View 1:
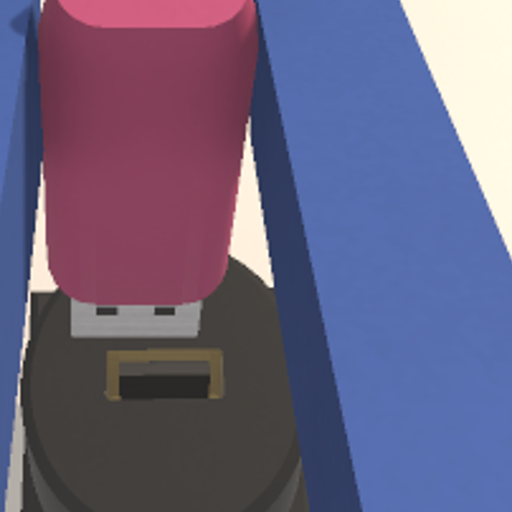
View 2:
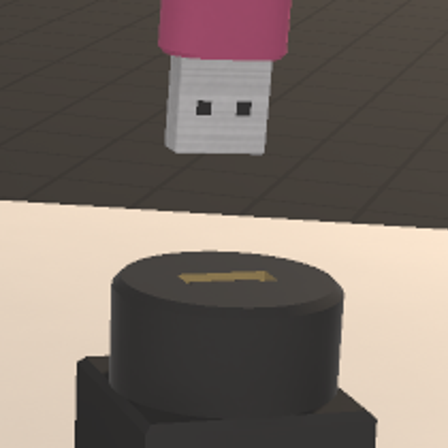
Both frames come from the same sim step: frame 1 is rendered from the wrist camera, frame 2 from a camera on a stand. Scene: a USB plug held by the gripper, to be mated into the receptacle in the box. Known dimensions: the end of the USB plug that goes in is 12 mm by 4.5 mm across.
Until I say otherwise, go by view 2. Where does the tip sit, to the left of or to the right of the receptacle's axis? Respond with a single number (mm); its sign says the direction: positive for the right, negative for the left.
-2.4

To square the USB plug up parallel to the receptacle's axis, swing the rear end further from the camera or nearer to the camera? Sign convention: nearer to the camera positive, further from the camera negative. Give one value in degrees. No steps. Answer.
0.8

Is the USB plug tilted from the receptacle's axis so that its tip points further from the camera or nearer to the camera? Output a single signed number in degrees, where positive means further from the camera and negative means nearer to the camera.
-0.8

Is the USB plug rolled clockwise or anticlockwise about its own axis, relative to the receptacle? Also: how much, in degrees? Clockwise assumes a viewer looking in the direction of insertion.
0.0°

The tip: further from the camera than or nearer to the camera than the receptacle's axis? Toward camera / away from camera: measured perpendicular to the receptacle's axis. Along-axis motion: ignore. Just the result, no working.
nearer

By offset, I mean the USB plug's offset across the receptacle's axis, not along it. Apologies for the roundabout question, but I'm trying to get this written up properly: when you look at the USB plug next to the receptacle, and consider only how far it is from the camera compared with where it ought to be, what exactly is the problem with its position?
It's too close to the camera
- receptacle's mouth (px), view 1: (164, 373)
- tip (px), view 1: (134, 313)
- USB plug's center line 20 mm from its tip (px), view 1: (139, 209)
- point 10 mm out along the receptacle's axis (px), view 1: (164, 332)
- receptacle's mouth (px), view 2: (227, 277)
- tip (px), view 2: (214, 150)
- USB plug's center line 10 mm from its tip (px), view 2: (220, 70)
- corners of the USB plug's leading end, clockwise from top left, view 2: (163, 146), (252, 147), (264, 154), (175, 153)
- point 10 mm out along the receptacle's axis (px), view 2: (231, 201)
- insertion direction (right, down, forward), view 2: [-0.05, 0.92, 0.40]
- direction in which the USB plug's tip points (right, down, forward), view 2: [-0.08, 0.92, 0.39]
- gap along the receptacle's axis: 16.9 mm
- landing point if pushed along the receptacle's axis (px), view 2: (208, 280)
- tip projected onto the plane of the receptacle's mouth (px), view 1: (136, 385)

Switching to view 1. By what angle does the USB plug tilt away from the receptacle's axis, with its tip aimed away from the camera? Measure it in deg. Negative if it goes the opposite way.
-0.1
